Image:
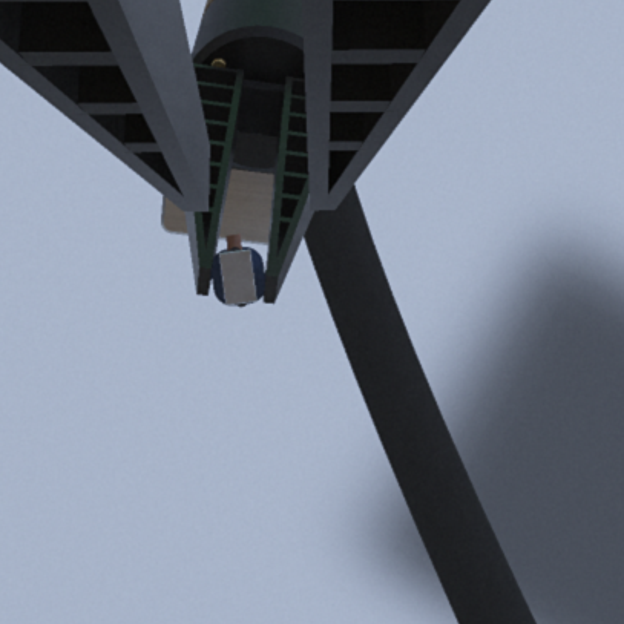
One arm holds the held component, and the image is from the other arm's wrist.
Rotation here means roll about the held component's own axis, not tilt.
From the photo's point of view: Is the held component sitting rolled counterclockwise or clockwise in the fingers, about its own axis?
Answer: counterclockwise
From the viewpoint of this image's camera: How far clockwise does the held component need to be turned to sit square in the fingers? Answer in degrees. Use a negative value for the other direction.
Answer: 14.5
